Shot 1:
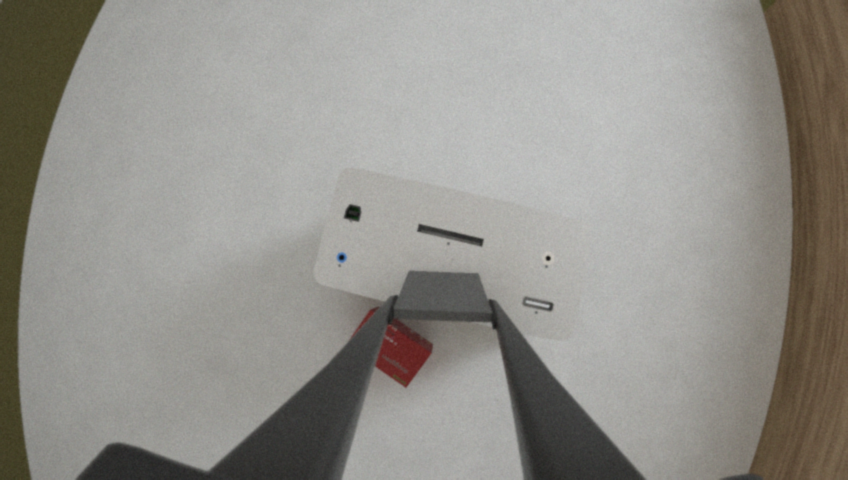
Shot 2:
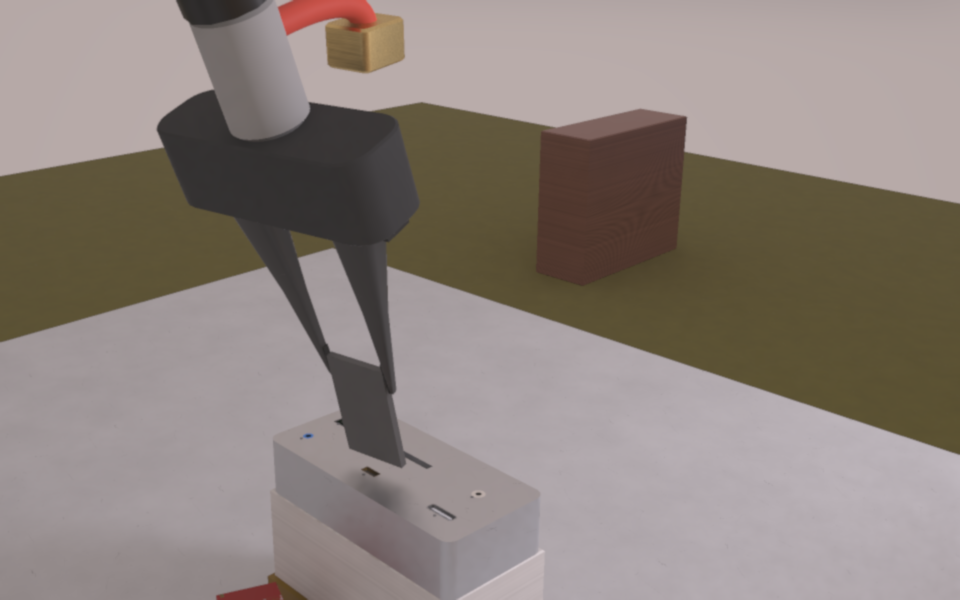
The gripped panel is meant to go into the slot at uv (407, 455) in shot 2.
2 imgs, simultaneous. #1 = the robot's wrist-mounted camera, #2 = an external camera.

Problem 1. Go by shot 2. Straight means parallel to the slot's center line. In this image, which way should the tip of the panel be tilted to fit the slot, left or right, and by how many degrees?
Left, 9 degrees
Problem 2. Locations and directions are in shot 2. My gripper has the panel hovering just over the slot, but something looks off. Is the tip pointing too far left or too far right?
Too far right.
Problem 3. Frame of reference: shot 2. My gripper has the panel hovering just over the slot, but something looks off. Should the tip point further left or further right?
Further left.
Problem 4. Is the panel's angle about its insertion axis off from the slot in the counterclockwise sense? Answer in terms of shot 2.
Yes.
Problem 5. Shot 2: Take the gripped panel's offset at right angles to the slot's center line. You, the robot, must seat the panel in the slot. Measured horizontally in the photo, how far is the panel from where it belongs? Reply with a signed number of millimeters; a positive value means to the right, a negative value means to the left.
-18.5 mm
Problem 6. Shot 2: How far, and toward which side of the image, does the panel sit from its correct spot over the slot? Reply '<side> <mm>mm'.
left 18.5mm
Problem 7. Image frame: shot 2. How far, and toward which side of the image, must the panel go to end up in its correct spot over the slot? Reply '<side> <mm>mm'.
right 18.5mm
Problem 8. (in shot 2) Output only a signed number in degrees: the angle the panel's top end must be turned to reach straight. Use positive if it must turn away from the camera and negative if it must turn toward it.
11
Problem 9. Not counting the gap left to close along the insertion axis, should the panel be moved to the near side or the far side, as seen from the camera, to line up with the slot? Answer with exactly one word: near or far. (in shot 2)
far
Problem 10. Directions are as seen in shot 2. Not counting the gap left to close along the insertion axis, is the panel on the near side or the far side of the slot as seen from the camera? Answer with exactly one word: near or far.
near
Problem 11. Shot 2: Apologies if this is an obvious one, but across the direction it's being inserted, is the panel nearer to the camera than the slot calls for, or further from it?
nearer
